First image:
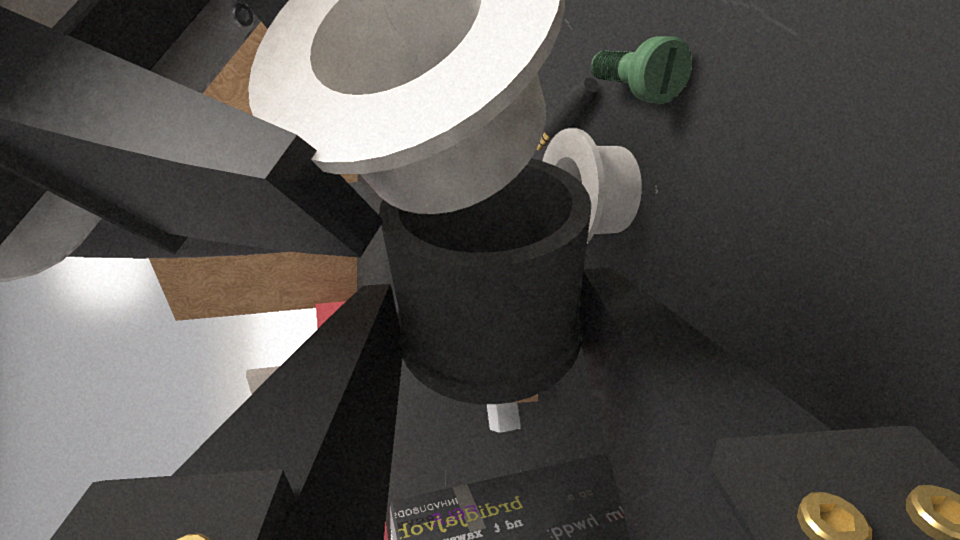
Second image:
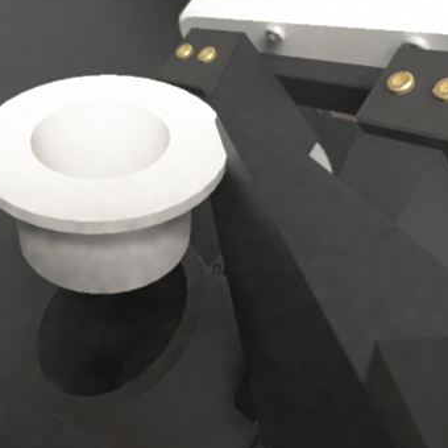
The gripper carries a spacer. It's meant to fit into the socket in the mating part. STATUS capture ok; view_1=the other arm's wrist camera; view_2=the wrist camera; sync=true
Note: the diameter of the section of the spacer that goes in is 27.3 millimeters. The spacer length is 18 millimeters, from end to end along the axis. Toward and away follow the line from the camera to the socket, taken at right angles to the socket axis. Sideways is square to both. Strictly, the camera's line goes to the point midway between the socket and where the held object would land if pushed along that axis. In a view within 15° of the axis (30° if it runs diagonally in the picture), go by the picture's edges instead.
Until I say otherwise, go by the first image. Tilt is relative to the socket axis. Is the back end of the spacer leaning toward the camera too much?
Yes
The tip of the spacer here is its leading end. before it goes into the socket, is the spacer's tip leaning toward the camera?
no
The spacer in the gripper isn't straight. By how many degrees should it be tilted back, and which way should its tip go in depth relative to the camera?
25°, tip toward the camera
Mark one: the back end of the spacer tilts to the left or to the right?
left
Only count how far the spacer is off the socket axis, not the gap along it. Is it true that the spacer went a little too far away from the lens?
No
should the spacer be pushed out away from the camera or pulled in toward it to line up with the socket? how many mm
pushed out away from the camera, 7.8 mm
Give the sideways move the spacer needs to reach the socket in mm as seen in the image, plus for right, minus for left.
+4.7 mm
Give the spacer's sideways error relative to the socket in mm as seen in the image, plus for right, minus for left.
-4.7 mm
